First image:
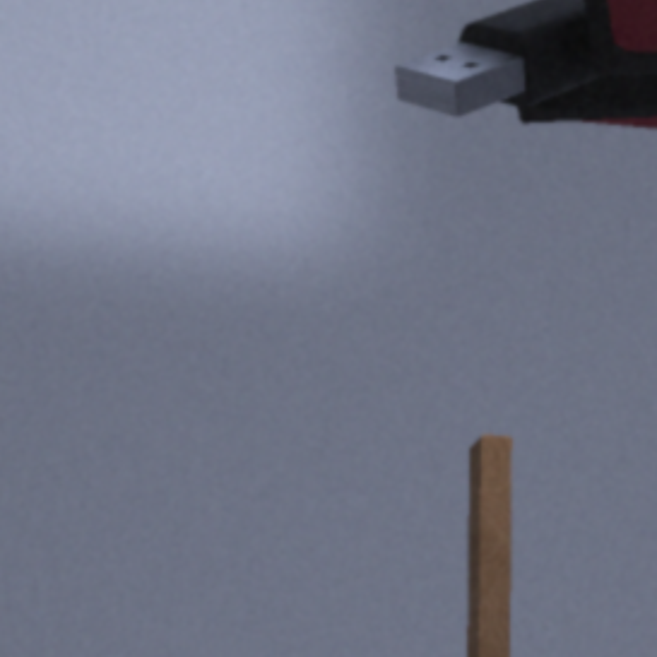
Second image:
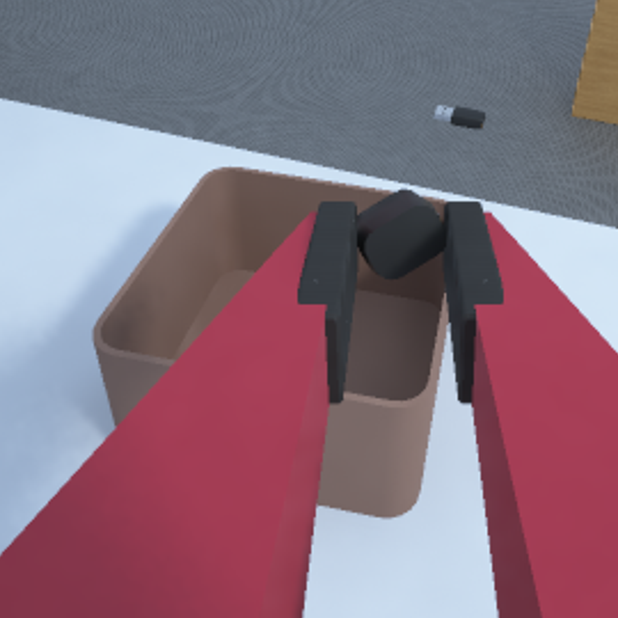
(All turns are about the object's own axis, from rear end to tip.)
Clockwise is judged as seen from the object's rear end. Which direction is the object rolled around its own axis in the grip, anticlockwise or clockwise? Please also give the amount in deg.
Anticlockwise, 31°
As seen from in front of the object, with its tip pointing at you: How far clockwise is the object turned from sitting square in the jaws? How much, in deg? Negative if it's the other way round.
31
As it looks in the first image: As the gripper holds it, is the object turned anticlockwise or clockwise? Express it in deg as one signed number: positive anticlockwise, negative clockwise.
-31
